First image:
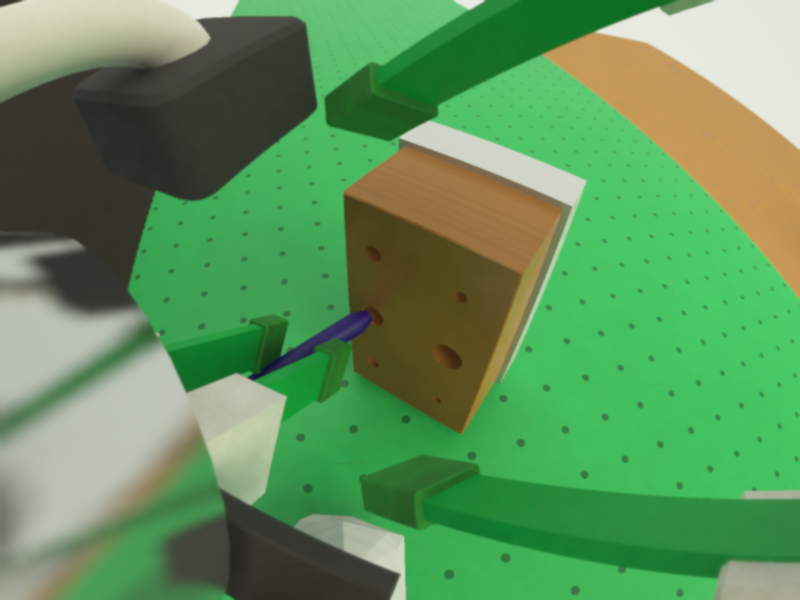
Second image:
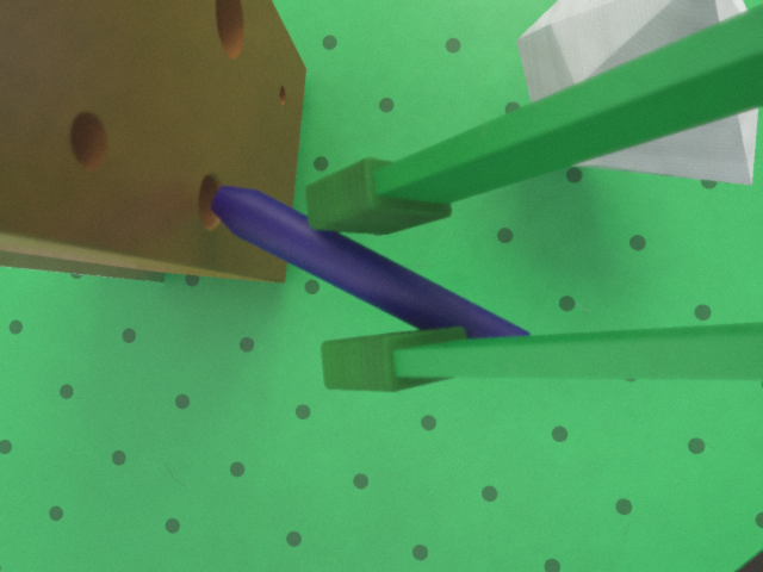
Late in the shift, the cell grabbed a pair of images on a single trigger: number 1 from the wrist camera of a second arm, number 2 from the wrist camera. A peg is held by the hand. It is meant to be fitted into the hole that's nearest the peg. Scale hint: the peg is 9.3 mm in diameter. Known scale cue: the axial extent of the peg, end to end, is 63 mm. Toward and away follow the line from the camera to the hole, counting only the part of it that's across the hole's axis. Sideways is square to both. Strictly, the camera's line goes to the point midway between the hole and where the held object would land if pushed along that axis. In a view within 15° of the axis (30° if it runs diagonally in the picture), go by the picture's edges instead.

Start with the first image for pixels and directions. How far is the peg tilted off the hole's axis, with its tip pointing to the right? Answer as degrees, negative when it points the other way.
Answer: +15.2
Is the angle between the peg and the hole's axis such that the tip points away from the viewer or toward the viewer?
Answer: toward
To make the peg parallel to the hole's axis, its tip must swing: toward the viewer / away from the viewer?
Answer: away
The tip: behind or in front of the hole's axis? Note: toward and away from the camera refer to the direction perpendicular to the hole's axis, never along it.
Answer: in front
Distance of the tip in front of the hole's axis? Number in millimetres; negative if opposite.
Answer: +3.3
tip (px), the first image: (368, 315)
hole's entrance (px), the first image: (372, 316)
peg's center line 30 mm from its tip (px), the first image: (305, 354)
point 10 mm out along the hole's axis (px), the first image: (358, 332)
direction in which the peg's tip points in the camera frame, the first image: [0.82, -0.51, 0.27]
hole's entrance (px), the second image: (211, 201)
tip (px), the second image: (218, 198)
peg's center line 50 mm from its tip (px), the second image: (458, 322)
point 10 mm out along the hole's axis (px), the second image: (263, 205)
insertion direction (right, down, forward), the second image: [-0.99, -0.09, 0.08]
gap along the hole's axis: 2.8 mm
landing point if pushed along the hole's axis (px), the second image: (203, 197)
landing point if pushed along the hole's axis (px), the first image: (372, 310)
